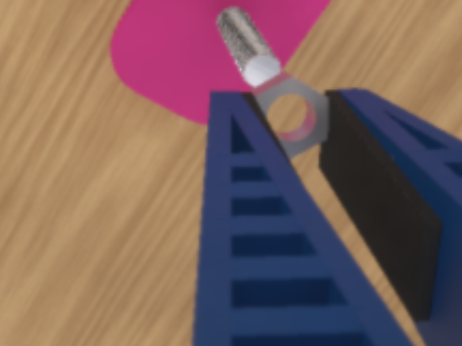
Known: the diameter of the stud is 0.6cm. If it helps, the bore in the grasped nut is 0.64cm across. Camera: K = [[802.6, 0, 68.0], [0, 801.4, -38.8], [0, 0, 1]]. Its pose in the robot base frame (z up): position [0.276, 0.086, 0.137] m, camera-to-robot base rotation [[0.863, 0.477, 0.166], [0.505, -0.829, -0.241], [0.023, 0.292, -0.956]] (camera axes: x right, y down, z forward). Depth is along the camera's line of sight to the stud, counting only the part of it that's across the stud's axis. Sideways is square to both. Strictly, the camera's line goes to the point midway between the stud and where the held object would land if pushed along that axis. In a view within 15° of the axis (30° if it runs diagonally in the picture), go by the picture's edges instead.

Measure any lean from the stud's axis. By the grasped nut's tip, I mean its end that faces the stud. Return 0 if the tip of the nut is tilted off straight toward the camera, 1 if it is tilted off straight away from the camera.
1
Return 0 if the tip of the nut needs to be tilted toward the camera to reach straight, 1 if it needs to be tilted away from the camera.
0
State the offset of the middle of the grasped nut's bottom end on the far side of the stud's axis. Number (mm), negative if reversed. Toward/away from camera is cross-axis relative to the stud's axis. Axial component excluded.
-1
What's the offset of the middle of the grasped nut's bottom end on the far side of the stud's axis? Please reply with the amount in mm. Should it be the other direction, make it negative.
-1
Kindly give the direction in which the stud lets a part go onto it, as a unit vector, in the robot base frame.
[0.00, 0.00, -1.00]
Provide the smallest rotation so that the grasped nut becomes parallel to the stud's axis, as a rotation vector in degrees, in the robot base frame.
[11, 12, 0]
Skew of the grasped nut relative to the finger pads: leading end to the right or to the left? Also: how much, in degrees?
Right, 4.3 deg
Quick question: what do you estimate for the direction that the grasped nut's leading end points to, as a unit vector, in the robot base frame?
[0.20, -0.19, -0.96]
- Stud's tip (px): (262, 71)
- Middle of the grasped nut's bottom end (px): (283, 109)
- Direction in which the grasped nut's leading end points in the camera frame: [0.06, -0.02, 1.00]
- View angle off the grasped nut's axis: 16.4 deg
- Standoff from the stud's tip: 13 mm
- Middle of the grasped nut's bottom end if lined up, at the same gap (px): (286, 112)
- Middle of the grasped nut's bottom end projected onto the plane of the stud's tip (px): (259, 69)
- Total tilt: 16.2 deg
